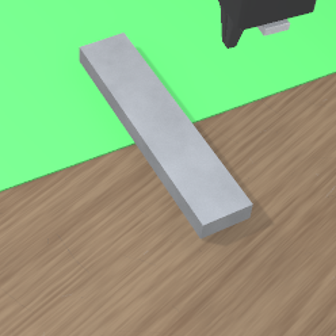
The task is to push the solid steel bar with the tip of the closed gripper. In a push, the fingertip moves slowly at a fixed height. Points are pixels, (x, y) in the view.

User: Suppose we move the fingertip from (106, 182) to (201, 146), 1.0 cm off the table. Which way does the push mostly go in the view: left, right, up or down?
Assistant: right

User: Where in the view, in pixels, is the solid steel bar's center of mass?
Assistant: (158, 126)

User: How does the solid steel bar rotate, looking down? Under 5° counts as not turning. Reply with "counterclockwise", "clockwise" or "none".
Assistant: counterclockwise
